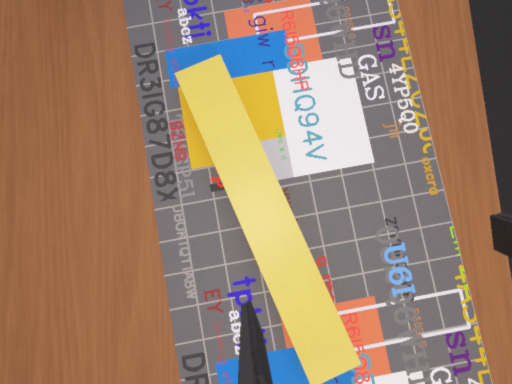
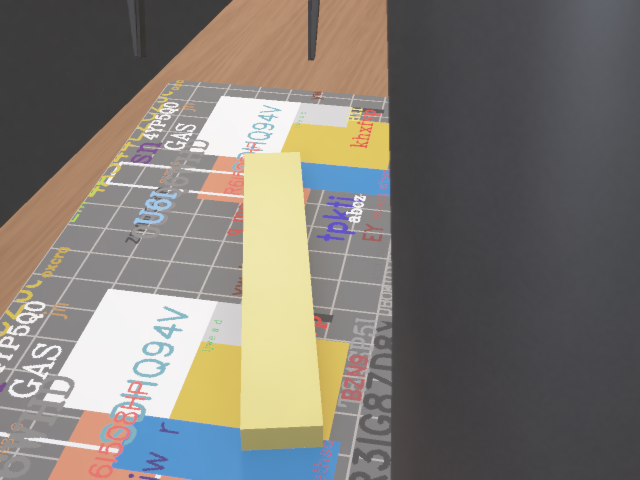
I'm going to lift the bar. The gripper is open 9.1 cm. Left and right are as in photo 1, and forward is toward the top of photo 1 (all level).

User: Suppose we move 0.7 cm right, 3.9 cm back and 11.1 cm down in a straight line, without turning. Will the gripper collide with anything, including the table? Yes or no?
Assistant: No
